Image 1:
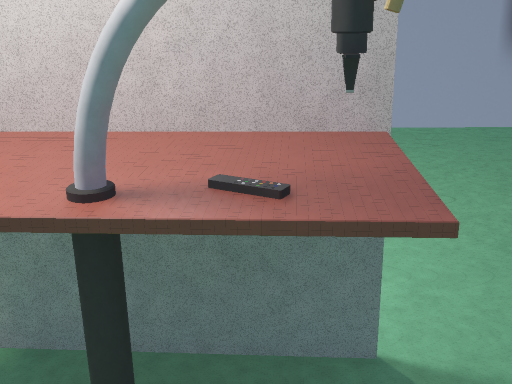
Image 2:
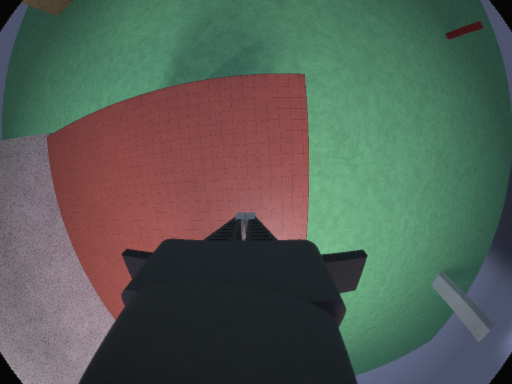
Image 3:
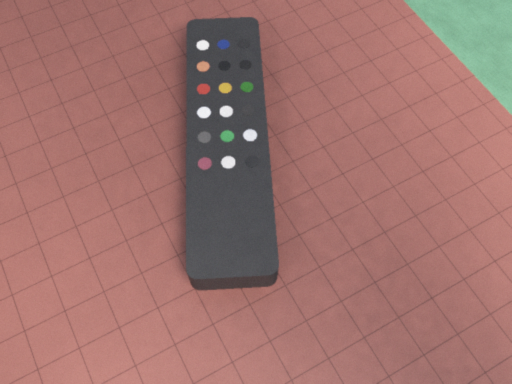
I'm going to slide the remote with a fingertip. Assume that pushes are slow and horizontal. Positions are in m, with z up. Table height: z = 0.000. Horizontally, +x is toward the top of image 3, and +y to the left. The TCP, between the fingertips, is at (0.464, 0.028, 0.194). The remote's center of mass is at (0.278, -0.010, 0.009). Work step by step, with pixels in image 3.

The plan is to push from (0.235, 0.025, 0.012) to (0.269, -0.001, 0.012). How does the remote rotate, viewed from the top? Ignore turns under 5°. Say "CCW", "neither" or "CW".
Center of mass: (227, 139)
Path: (156, 207) to (209, 150)
Looking along the push, its line passes 0.002 m left of the center of mass.
The fingertip meets that side 50° from head-on, so it slides along it, and the force ends up right of the center of mass.
That turns it counterclockwise.
Answer: CCW
